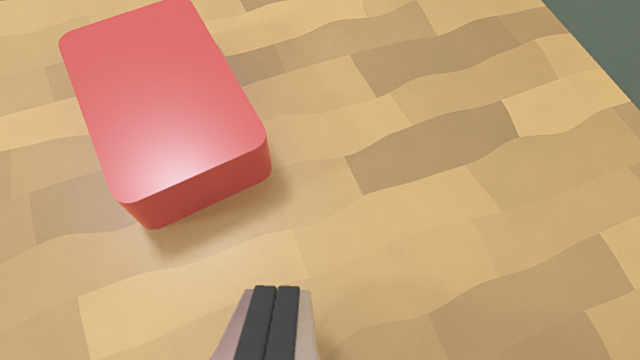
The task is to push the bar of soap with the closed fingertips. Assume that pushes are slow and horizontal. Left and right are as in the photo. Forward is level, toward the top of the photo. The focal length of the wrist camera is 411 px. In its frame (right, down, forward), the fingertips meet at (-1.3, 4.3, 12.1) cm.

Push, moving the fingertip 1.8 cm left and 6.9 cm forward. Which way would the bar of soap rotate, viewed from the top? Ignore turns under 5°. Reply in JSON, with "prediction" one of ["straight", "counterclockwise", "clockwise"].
{"prediction": "counterclockwise"}

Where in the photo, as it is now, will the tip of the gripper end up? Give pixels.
(237, 128)

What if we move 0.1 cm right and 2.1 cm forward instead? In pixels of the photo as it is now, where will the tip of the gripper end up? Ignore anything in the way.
(284, 254)

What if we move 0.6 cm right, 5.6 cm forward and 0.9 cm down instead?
(302, 172)
